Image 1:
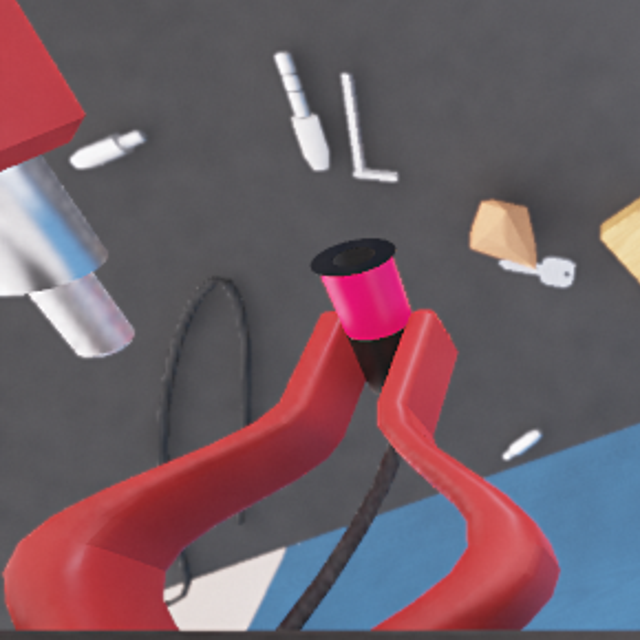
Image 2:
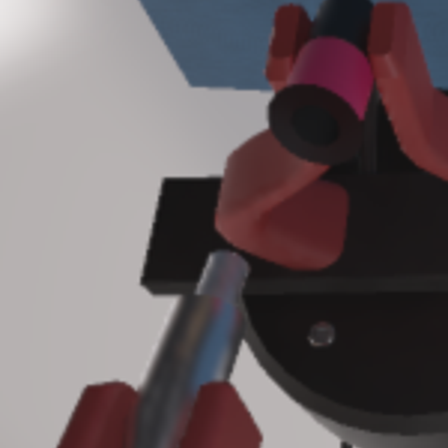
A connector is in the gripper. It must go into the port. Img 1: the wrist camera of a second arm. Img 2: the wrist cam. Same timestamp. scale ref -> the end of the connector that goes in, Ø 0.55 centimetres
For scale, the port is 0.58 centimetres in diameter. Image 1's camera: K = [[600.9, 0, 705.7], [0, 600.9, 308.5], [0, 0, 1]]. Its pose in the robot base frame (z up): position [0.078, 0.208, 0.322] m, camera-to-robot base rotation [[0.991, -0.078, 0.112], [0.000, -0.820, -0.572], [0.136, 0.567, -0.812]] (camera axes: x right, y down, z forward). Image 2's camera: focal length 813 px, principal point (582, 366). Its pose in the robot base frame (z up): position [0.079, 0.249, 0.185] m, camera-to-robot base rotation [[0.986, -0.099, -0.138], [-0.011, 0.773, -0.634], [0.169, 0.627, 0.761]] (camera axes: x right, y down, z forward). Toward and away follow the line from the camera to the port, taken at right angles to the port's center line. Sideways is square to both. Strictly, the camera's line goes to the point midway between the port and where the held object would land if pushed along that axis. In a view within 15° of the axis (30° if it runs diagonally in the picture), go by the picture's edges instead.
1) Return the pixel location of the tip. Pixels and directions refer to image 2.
(230, 260)
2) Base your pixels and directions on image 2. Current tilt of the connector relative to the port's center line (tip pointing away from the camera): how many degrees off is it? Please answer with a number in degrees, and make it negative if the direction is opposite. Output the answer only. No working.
-1
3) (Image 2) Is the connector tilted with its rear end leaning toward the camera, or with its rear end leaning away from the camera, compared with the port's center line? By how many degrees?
1° away
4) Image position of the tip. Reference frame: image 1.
(110, 346)
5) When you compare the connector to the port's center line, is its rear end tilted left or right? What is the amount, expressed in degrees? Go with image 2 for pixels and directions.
1° right
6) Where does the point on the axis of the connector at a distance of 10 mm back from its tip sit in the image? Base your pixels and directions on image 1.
(57, 276)
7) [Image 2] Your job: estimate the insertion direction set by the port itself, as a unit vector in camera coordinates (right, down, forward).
[0.01, -0.77, 0.63]
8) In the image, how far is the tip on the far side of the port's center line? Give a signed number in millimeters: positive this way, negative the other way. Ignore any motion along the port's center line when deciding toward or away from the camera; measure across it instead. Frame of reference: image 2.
28.6
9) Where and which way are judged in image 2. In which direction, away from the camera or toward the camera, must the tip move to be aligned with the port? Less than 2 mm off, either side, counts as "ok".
Toward
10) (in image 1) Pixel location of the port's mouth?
(354, 256)
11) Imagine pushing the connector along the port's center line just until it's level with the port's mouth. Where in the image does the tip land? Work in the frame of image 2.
(231, 259)
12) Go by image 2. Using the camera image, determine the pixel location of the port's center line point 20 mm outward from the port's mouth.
(275, 235)
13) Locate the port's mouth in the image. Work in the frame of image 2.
(315, 125)
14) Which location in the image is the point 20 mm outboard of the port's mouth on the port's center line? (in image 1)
(303, 124)
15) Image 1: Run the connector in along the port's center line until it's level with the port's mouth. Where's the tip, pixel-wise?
(111, 347)
